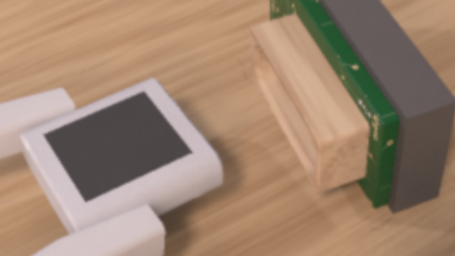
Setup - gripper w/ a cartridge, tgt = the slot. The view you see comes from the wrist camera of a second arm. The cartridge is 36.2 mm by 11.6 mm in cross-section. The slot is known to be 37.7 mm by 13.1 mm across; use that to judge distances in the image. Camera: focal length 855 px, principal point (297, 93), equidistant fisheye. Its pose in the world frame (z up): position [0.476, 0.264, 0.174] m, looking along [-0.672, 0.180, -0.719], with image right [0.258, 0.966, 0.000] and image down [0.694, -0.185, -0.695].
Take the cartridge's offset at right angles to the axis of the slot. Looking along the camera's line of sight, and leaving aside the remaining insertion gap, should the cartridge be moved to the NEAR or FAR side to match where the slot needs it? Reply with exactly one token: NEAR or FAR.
NEAR

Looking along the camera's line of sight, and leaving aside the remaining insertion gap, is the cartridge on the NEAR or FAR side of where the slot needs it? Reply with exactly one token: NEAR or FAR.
FAR

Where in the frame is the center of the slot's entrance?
(282, 107)

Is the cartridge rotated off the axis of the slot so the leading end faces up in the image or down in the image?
up

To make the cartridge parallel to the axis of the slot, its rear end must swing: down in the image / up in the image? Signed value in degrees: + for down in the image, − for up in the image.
-7

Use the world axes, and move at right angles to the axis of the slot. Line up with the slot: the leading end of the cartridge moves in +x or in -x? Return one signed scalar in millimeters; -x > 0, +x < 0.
-3.6

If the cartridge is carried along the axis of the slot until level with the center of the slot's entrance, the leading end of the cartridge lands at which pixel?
(276, 101)

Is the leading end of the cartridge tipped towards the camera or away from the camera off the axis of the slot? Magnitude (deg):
10° away

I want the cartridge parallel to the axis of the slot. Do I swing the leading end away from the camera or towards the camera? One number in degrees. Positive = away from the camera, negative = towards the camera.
-10

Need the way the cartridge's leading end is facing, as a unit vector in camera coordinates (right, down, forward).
[0.82, -0.38, 0.44]

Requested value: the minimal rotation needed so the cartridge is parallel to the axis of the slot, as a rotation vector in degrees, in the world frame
[3, 0, -12]

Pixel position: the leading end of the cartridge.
(186, 128)

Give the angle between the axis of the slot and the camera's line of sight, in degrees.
75

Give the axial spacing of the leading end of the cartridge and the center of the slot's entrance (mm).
24.1

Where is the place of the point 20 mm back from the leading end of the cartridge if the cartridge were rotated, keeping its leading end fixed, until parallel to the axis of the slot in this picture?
(110, 152)

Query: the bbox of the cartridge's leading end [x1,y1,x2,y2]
[153, 80, 223, 180]

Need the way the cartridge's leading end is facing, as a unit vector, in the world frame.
[-0.34, 0.94, -0.05]

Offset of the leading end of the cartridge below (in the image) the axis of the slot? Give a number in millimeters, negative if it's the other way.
-1.9

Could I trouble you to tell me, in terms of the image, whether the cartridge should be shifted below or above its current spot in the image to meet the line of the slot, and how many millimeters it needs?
Below, 1.9 mm

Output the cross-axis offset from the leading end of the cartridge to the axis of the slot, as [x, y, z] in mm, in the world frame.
[3.6, 0.5, 1.3]

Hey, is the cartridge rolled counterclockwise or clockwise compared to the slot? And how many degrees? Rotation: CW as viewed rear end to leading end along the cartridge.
0°

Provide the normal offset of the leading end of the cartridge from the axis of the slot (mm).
3.8
